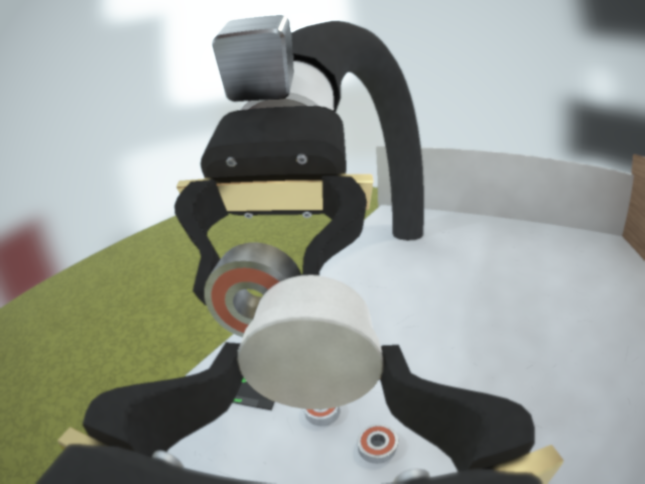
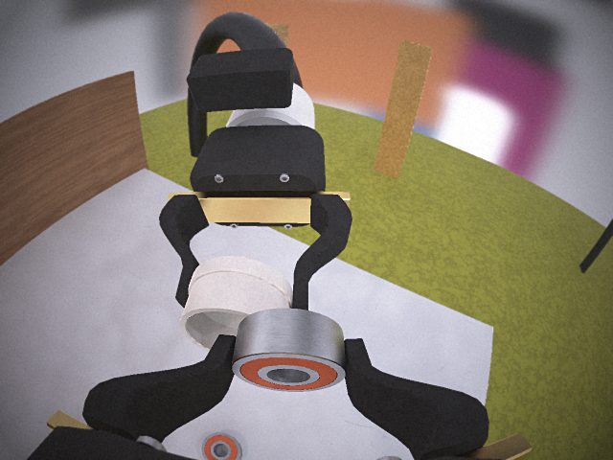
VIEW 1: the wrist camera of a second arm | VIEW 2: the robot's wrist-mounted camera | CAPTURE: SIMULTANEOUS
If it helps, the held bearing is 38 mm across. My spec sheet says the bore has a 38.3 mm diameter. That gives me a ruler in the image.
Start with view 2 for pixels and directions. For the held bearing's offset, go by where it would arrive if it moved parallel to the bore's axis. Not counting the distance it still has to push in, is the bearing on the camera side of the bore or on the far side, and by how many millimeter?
On the camera side, 11.5 mm.

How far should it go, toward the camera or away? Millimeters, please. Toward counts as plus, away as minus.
-11.5 mm

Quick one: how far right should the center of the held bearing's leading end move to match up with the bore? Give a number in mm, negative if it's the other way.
-21.5

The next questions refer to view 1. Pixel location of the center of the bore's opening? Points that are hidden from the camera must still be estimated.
(313, 323)

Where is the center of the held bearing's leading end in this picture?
(251, 304)

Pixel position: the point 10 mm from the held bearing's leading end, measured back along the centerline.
(256, 289)

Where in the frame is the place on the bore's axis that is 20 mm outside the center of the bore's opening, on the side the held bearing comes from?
(315, 293)

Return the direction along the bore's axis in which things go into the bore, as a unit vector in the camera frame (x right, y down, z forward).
[0.00, 0.43, -0.90]

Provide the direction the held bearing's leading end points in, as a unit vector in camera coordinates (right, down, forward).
[0.00, 0.43, -0.90]

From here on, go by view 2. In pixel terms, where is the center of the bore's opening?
(232, 338)

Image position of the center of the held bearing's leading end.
(290, 337)

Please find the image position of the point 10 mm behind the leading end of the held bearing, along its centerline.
(289, 362)

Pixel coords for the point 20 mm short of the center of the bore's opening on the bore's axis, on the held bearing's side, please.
(224, 385)

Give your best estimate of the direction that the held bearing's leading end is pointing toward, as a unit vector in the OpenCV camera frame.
[0.00, -0.64, 0.77]

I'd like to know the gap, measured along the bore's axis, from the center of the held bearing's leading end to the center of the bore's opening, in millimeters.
1.6

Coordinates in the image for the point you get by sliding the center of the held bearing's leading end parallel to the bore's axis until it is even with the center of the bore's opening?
(290, 333)

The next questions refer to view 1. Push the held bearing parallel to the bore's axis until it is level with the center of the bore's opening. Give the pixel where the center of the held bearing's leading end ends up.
(250, 307)
